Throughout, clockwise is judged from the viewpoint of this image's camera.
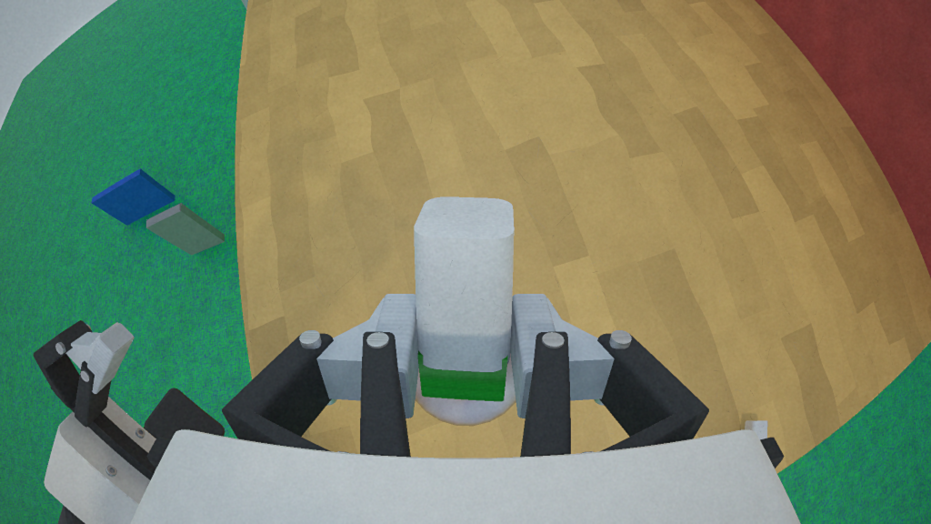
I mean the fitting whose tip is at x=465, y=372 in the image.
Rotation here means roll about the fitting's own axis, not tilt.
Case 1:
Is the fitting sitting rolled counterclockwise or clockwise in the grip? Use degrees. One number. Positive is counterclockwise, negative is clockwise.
-5
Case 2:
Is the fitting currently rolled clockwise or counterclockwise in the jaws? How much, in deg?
clockwise, 5°
